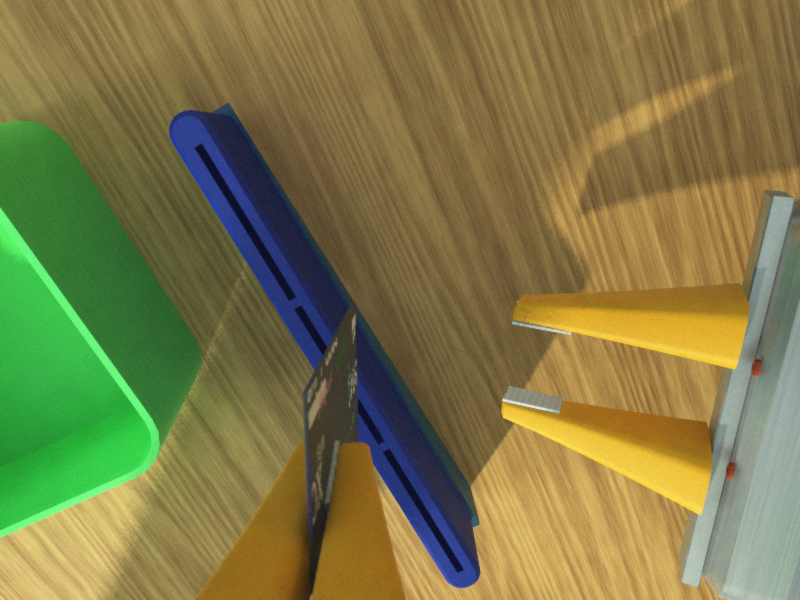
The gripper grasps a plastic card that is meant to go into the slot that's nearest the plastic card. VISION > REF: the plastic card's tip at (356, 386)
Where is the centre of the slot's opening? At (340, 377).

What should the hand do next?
Swing the plastic card's tail end 2 deg right and 3 deg farther from the camera, pivoting on its tip. Turn it 28 deg counterclockwise, as seen from its tail end. Shift the plastic card 5.5 mm left and 4.2 mm farther from the camera. Then push it straight in.
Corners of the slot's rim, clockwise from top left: (294, 309), (301, 305), (385, 441), (378, 444)
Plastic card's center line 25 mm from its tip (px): (347, 415)
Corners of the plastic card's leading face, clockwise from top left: (352, 306), (355, 306), (359, 463), (356, 463)
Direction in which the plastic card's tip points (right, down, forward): [0.02, -0.18, 0.98]
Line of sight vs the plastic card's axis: 19 deg
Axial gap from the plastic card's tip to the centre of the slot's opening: 15.8 mm
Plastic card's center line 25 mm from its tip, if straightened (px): (349, 421)
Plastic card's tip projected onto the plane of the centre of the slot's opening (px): (359, 368)
